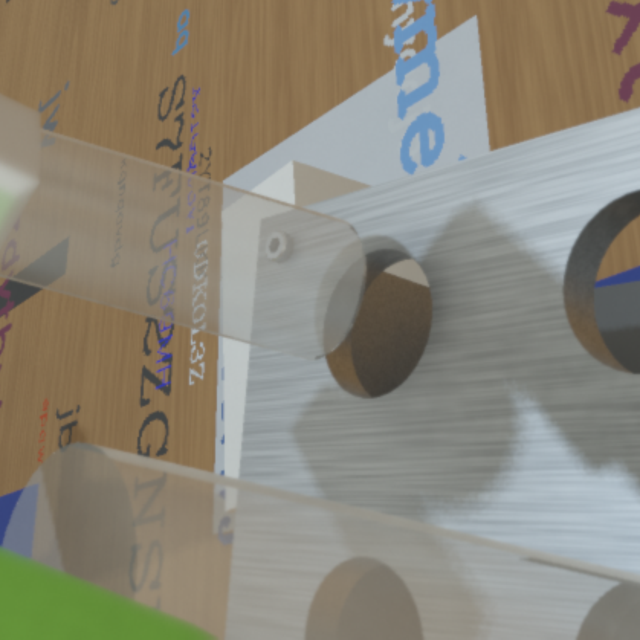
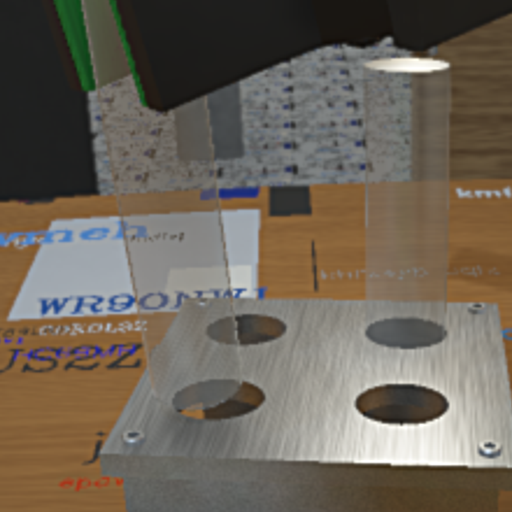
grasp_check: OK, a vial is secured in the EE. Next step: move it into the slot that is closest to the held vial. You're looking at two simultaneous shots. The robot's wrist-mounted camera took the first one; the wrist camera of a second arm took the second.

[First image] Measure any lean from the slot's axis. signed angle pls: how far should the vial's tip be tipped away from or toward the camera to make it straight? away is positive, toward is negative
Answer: +11°
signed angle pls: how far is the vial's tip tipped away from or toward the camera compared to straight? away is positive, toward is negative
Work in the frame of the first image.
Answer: -11°
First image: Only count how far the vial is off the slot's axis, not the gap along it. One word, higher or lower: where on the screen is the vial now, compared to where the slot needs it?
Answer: higher
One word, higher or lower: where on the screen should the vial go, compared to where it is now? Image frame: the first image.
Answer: lower
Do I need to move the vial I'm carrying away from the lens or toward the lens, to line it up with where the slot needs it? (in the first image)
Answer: I need to move it toward the lens.
